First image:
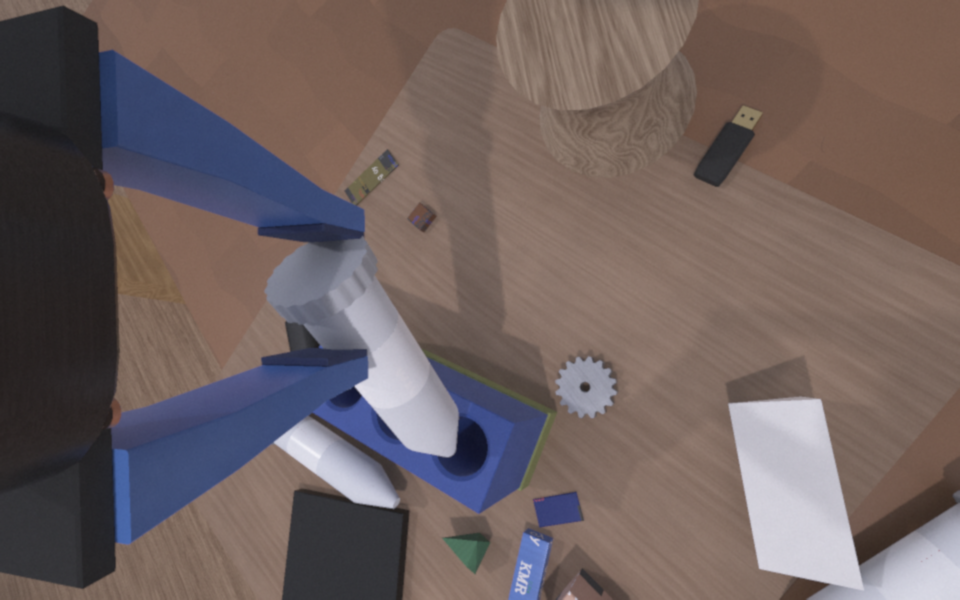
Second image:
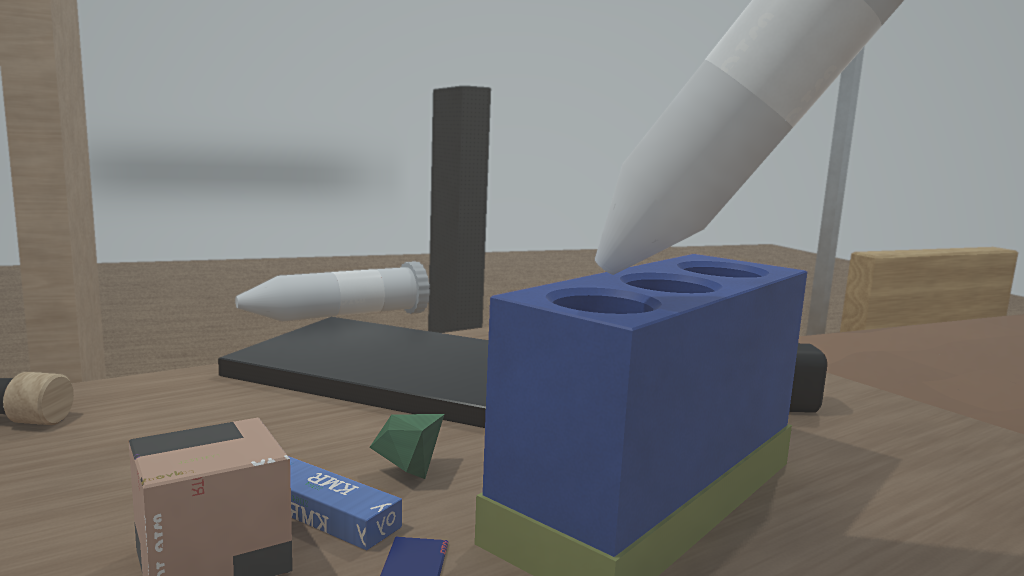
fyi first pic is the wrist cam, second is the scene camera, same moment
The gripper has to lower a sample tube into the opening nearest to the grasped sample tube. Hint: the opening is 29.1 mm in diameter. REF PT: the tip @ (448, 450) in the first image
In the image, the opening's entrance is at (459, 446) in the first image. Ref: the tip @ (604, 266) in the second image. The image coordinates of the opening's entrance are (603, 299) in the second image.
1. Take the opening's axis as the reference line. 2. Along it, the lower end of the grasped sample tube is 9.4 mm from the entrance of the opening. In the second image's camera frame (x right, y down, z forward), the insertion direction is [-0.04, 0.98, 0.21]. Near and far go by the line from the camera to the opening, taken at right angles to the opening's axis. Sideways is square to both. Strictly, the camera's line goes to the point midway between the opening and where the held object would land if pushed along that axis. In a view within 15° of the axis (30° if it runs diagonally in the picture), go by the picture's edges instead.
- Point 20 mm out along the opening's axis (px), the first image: (440, 452)
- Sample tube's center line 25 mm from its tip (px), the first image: (429, 422)
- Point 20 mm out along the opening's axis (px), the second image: (608, 230)
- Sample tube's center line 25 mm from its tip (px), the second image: (661, 198)
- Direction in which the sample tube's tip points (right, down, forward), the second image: [-0.58, 0.74, 0.34]
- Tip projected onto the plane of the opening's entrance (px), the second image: (602, 298)
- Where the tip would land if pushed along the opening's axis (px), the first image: (457, 447)
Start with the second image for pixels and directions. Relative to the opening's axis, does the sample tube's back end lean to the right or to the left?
Right
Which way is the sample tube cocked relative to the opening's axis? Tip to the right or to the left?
Left
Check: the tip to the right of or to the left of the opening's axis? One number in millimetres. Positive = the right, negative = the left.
-0.3
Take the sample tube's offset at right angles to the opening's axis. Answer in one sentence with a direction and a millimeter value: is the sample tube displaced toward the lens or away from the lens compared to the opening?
It is displaced 1.2 mm away from the lens.
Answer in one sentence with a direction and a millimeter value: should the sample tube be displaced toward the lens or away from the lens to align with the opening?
It should be displaced 1.2 mm toward the lens.
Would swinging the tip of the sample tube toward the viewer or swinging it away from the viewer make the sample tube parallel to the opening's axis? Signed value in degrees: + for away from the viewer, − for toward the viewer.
-6.8
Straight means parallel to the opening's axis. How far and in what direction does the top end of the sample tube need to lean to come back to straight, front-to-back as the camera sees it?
6.8° away from the camera
